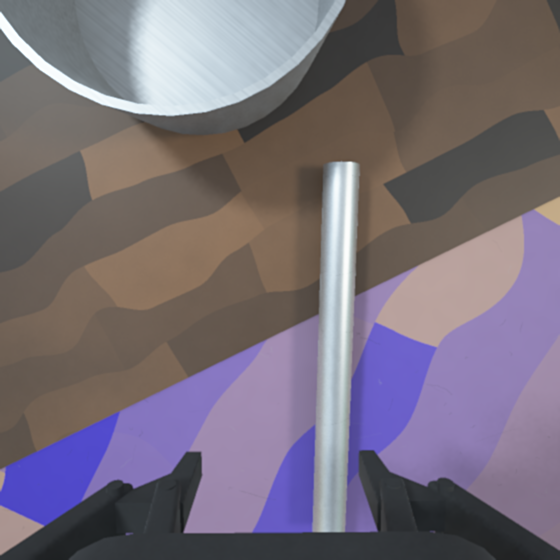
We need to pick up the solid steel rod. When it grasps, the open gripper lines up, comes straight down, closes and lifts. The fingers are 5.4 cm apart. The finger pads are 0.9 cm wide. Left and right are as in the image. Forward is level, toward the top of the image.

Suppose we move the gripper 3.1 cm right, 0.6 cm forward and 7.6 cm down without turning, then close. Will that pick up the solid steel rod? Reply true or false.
false
